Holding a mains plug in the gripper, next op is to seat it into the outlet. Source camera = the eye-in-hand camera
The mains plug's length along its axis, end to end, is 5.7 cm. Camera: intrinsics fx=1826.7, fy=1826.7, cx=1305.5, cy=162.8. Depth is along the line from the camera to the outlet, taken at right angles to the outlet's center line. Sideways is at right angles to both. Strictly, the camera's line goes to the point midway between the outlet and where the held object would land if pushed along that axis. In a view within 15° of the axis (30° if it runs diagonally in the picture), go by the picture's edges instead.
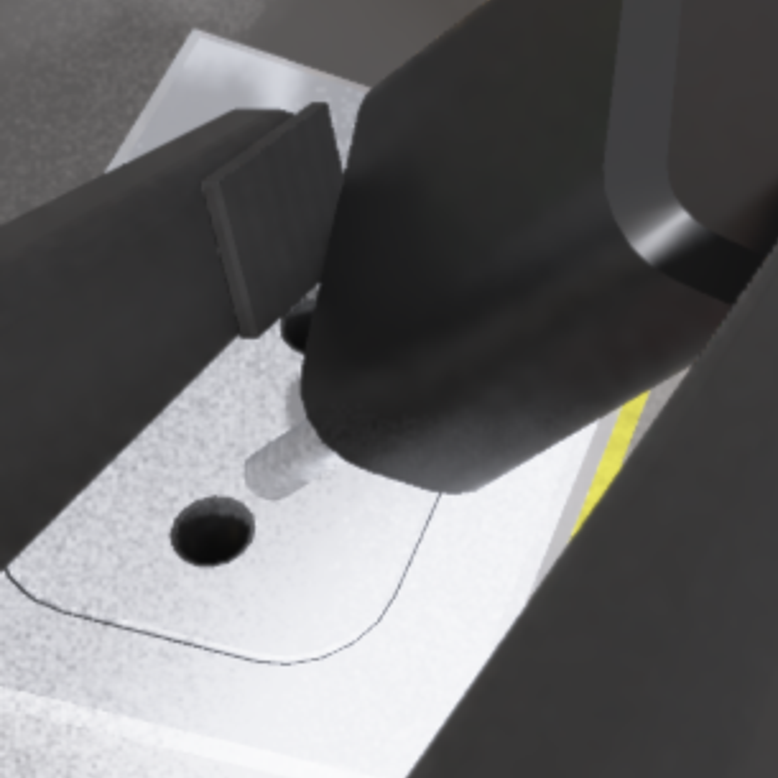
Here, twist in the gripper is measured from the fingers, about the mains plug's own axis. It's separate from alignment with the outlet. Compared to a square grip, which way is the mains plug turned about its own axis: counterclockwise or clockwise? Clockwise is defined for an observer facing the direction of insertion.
Counterclockwise

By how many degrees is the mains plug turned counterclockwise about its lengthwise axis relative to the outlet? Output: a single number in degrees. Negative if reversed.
+11.4

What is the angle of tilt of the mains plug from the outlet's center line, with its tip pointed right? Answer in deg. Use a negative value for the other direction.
-32.5

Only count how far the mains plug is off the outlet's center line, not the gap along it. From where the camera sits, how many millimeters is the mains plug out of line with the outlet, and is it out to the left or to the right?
2.1 mm, to the right

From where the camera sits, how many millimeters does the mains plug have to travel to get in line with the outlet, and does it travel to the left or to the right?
2.1 mm, to the left

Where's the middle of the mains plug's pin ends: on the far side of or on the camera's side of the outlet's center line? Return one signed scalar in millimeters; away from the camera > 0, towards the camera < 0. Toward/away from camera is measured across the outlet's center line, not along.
+3.1
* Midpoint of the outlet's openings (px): (267, 424)
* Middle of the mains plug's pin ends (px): (289, 374)
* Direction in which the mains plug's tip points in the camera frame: [-0.80, 0.43, 0.41]
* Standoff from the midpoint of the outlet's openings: 2.6 mm
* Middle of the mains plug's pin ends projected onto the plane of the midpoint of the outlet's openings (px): (291, 385)
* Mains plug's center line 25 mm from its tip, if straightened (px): (273, 251)
